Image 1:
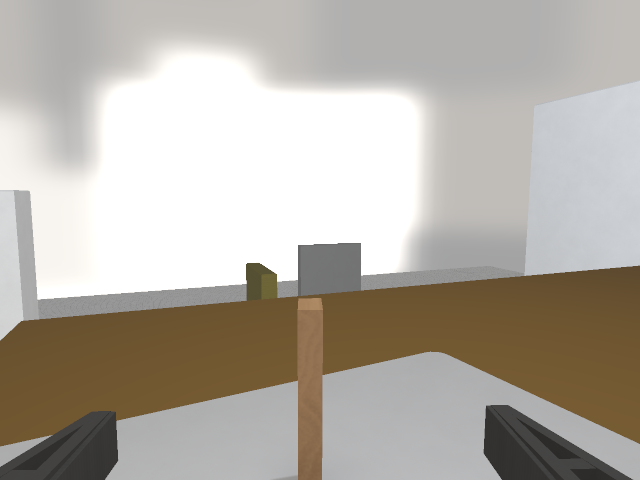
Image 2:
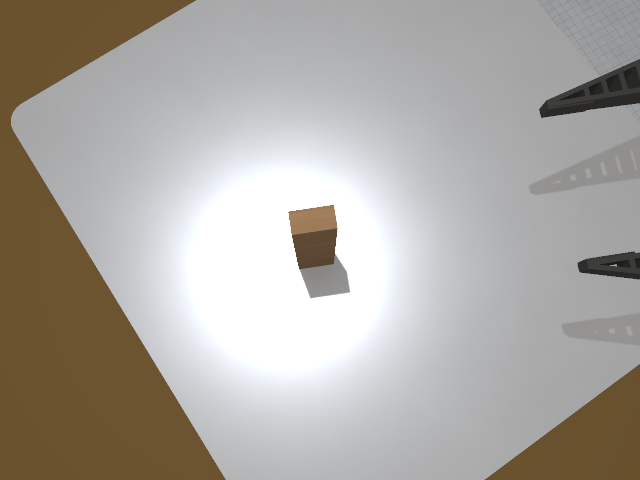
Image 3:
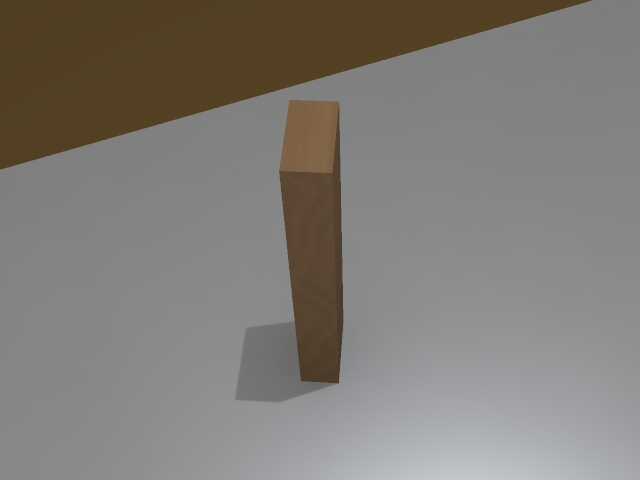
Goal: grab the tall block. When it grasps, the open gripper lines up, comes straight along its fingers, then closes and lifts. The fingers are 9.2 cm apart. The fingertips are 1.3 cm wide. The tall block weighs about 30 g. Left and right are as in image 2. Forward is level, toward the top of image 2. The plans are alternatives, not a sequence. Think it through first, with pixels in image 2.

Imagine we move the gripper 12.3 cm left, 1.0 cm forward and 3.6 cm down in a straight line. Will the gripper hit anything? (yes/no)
Path of the gripper's tip: (562, 185) to (351, 187)
Height above the table: 12.9 cm to 9.3 cm
Nothing is in the way.
Answer: no

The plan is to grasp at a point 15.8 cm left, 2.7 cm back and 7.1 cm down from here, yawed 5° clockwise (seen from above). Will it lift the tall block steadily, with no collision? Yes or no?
Open fingertips: (296, 190) and (303, 319)
Their height above the table: 5.8 cm
Way in: clear.
The fingers overlap it by 2.5 cm from their tips.
Width at the pads: 1.4 cm
Once gripped, the pads press on it head-on.
Weight: about 30 g
Center of mass: (314, 241)
The pads can hold that.
Answer: Yes

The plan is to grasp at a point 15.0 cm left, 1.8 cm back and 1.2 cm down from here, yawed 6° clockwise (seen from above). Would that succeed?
Open fingertips: (307, 147) and (314, 295)
Their height above the table: 11.7 cm
Way in: clear.
The fingers overlap it by 1.6 cm from their tips.
Width at the pads: 1.5 cm
Once gripped, the pads press on it head-on.
Weight: about 30 g
Center of mass: (314, 241)
The pads can hold that.
Answer: Yes

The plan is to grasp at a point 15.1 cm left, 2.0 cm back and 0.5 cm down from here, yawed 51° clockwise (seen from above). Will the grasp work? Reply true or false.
Open fingertips: (255, 276) and (359, 164)
Their height above the table: 12.4 cm
Way in: clear.
The fingers overlap it by 1.6 cm from their tips.
Width at the pads: 2.7 cm
Once gripped, the pads press on it head-on.
Weight: about 30 g
Center of mass: (314, 241)
The pads can hold that.
Answer: true

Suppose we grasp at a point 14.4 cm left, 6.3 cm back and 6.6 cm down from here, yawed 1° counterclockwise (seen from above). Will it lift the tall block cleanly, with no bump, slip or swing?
Open fingertips: (309, 237) and (332, 372)
Their height above the table: 6.2 cm
Way in: a finger hits the tall block at (332, 225).
Answer: No
